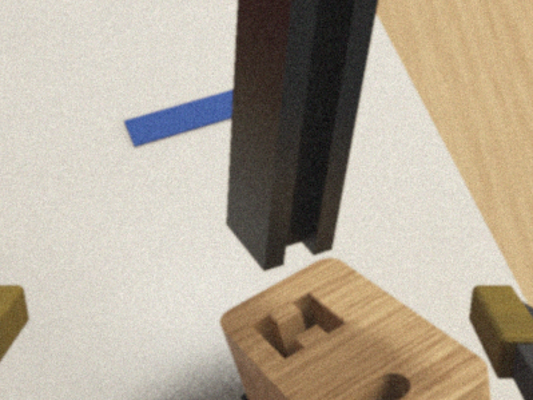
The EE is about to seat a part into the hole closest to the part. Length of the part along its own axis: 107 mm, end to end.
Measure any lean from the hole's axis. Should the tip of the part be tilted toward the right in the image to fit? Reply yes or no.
yes

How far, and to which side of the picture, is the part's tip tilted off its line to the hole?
18° to the left

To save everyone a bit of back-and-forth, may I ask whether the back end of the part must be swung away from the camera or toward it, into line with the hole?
Away

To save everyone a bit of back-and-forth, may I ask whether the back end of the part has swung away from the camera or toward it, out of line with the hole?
Toward

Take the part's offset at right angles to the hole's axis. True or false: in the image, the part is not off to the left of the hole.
True

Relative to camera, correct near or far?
Far
